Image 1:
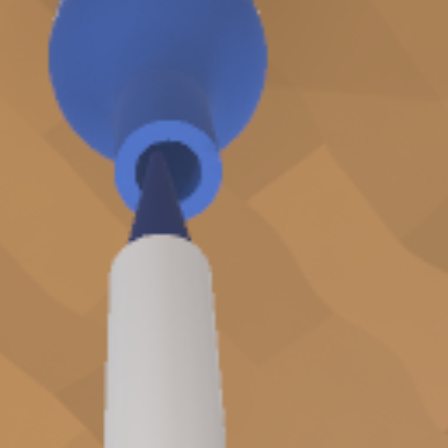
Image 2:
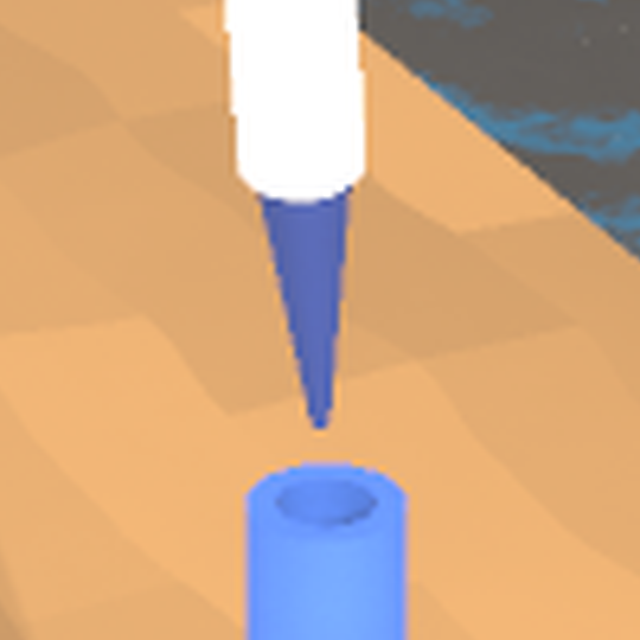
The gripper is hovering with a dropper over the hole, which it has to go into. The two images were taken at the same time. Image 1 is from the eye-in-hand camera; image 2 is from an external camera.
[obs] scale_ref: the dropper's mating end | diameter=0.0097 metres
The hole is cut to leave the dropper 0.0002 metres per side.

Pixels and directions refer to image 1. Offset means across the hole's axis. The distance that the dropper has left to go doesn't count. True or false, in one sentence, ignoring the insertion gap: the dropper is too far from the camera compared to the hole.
False, it is not too far from the camera.
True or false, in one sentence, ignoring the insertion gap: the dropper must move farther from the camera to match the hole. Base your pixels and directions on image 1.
True, it must move farther from the camera.
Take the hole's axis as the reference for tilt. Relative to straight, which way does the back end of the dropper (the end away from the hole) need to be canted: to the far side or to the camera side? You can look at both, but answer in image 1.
Camera side
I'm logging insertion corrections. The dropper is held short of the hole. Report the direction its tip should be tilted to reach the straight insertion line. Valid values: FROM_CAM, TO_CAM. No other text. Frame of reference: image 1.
FROM_CAM
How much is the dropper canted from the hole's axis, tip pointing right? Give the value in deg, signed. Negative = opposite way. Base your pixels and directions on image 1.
1
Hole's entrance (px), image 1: (168, 172)
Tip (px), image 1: (157, 156)
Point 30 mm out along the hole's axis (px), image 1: (175, 245)
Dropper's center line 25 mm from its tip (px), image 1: (159, 246)
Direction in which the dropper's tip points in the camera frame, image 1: [-0.02, -0.58, 0.81]
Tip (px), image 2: (320, 422)
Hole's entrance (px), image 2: (326, 502)
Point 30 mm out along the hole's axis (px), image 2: (325, 238)
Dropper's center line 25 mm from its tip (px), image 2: (306, 223)
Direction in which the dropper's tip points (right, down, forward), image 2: [-0.02, 0.78, 0.62]
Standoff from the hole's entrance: 7 mm
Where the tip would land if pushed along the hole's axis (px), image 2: (320, 479)
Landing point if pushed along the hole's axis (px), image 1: (156, 143)
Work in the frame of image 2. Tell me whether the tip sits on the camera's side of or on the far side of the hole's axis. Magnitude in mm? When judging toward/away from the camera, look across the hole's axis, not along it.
5 mm to the far side
